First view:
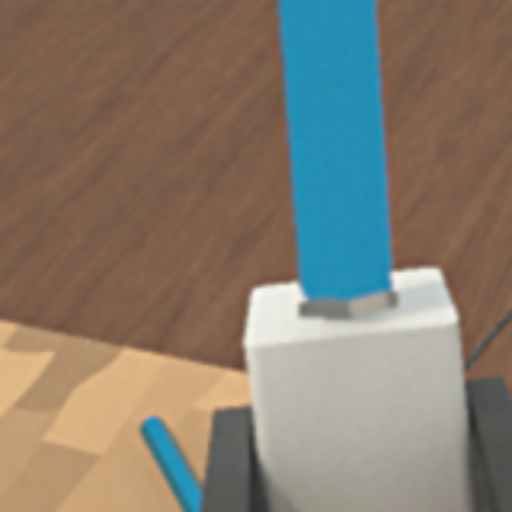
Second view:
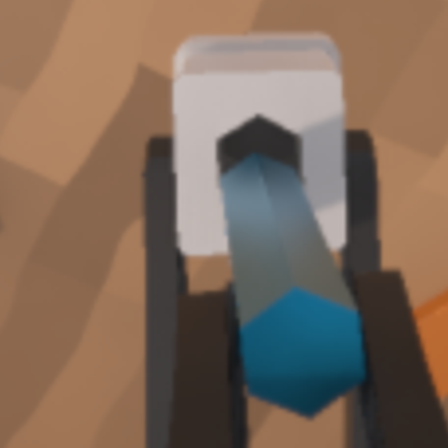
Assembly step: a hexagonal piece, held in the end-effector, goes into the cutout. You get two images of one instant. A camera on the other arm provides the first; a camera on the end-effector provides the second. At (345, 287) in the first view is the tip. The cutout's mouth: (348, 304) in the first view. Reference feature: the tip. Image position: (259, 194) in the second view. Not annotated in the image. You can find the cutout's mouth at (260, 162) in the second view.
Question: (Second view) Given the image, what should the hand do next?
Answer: Swing the hexagonal piece's back end 2° to the left, pivoting on its tip. Twist it 5° clockwise, as seen from its back end. Move the hexagonal piece 3.5 mm toward the top of the picture. Then guide it straight in.
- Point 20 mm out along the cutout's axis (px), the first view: (327, 114)
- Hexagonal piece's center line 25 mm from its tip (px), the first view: (327, 39)
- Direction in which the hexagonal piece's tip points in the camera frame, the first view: [0.06, 0.98, 0.18]
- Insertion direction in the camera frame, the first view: [0.10, 0.98, 0.18]
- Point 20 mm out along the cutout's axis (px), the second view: (260, 187)
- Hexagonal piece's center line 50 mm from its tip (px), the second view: (282, 279)
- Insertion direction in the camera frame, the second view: [-0.05, -0.07, 1.00]
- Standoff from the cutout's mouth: 2.7 mm
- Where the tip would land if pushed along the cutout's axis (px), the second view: (259, 191)
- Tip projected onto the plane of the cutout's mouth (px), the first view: (347, 313)
